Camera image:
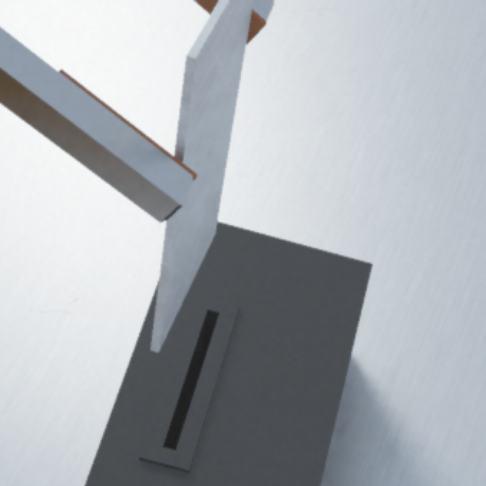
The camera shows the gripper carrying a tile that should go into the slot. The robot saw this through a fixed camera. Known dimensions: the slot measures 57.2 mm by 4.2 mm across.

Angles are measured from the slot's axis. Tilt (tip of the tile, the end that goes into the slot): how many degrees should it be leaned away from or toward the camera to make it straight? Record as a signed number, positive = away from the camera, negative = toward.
8°

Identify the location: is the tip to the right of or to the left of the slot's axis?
left

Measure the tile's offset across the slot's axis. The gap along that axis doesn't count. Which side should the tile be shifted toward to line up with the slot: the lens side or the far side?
the far side

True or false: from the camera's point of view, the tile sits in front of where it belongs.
True

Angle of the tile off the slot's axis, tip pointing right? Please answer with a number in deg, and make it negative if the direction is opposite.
-1

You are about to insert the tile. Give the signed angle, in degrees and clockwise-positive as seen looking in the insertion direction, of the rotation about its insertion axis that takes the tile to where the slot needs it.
-3°

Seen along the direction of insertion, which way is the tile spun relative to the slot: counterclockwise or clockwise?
It's spun clockwise.

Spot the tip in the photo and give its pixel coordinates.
(184, 289)

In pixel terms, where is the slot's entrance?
(192, 377)

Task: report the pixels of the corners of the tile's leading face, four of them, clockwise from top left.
(208, 232), (215, 234), (158, 353), (150, 350)

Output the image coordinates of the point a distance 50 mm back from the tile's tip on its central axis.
(205, 143)

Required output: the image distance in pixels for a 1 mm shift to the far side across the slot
2.5

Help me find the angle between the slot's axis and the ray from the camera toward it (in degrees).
36 degrees

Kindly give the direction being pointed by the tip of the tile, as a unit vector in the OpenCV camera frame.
[-0.19, 0.59, 0.78]

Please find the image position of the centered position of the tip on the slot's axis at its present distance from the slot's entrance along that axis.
(203, 287)

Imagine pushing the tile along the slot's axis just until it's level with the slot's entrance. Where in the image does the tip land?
(174, 379)
